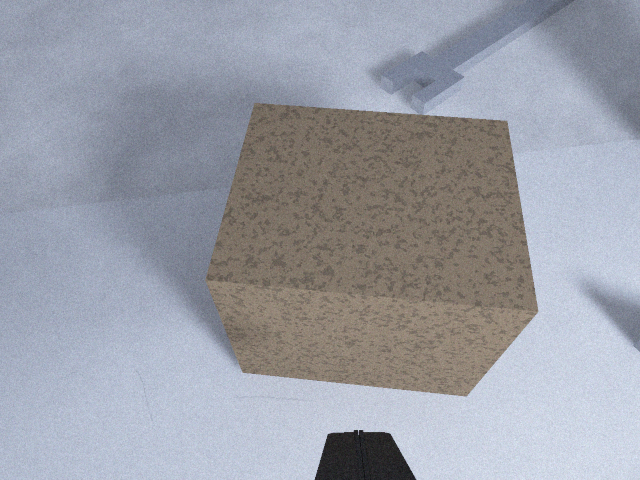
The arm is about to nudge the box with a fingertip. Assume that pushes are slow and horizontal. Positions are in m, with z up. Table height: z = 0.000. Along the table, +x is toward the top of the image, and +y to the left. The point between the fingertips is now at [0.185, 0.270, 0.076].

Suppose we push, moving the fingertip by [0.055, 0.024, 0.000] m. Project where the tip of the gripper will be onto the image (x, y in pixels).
[278, 262]

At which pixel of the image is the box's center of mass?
[365, 256]

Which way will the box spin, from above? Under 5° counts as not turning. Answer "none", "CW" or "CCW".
CW

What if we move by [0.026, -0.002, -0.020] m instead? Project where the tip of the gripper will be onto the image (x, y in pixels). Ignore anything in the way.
[355, 370]

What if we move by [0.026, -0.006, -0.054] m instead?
[361, 401]

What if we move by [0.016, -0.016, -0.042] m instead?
[392, 421]

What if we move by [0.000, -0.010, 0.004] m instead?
[398, 439]

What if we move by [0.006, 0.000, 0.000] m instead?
[357, 417]

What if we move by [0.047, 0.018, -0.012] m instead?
[297, 301]

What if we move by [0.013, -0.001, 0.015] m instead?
[363, 375]
